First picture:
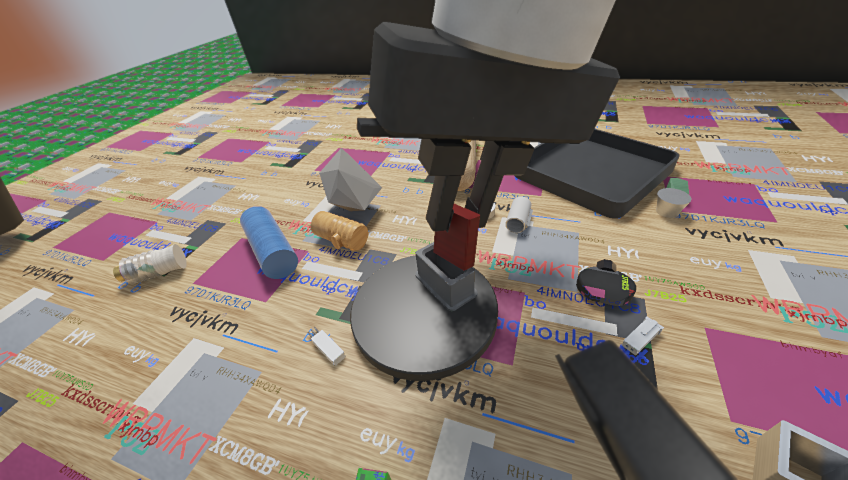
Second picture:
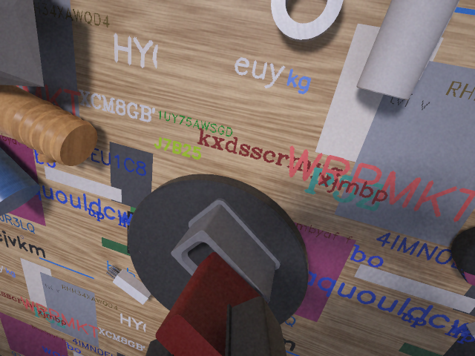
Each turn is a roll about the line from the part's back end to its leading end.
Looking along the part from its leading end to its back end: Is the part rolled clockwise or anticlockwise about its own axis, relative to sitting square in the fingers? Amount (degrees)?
19° clockwise
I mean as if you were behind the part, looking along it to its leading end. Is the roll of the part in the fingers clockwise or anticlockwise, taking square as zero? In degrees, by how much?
19° anticlockwise
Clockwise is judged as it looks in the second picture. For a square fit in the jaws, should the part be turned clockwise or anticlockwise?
Clockwise
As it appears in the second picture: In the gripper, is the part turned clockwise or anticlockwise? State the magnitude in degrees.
19° anticlockwise
